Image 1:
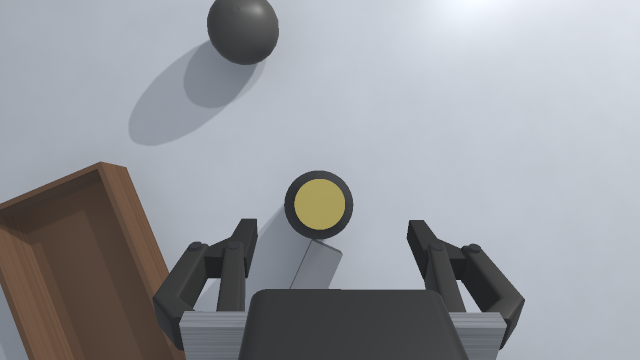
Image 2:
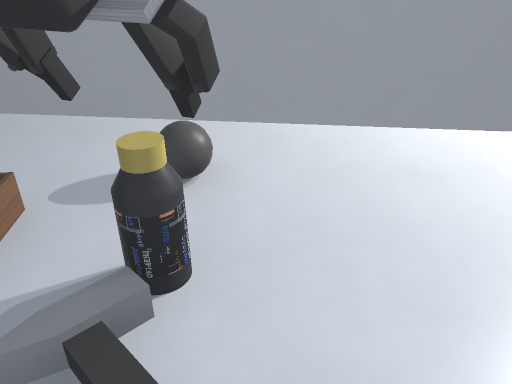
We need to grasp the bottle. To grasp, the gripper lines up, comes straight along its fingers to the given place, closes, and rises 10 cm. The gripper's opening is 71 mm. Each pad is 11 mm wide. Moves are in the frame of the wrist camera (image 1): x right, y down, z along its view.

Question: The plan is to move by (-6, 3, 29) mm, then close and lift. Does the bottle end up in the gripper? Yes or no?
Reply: No

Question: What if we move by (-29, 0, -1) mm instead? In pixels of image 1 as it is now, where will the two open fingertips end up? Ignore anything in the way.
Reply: (195, 228) and (347, 229)

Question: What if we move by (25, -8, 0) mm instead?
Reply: (310, 211) and (460, 212)
